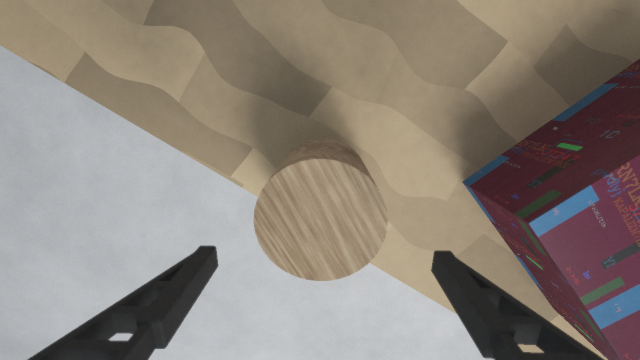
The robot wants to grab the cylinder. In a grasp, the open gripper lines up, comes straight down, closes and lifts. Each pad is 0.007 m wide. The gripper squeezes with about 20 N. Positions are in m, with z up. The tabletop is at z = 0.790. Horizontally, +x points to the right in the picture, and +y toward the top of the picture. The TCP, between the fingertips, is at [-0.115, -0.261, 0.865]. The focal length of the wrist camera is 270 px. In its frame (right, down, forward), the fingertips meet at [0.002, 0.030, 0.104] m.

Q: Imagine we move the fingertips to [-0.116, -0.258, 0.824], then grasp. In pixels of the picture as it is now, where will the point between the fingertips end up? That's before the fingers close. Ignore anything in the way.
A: [323, 208]

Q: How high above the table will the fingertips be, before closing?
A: 0.034 m

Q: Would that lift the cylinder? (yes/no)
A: yes
